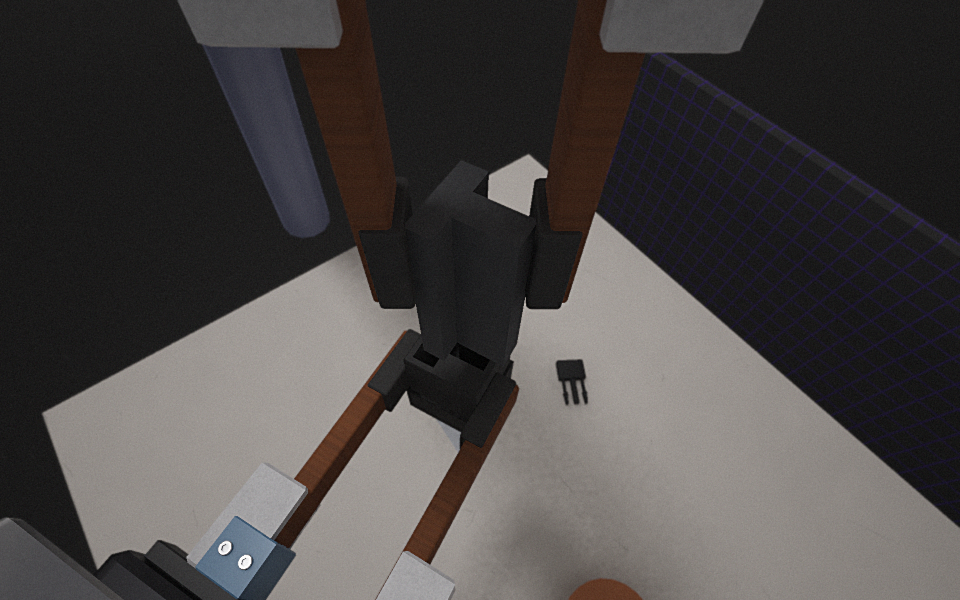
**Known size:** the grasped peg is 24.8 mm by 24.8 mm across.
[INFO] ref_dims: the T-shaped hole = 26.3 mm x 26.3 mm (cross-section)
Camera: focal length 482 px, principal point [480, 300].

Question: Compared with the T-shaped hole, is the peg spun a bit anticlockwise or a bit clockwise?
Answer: clockwise
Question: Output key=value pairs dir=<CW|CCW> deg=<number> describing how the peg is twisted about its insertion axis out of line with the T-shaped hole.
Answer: dir=CW deg=2
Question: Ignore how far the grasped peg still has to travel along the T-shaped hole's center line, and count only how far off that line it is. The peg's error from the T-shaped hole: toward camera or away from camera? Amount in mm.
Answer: Toward camera, 11.3 mm.
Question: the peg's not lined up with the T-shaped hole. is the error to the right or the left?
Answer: to the right
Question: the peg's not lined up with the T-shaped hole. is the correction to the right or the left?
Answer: to the left
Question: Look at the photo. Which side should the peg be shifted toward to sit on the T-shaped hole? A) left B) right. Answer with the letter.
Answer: A
